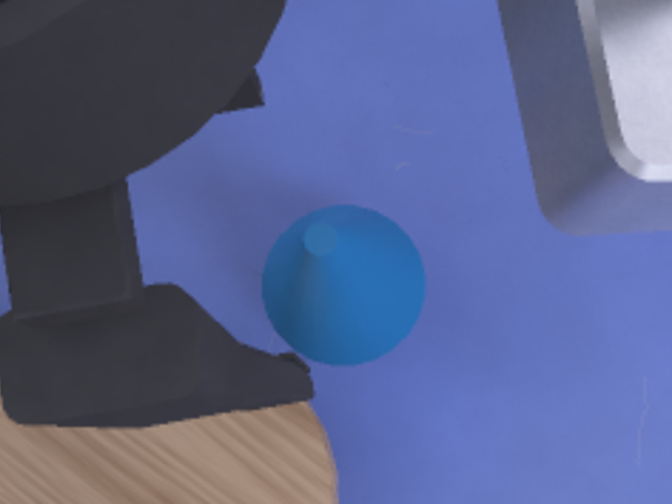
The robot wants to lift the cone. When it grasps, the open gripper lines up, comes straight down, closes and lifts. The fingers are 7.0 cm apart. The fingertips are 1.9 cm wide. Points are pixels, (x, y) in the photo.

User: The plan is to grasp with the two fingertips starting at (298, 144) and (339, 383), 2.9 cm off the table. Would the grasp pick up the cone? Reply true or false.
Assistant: true
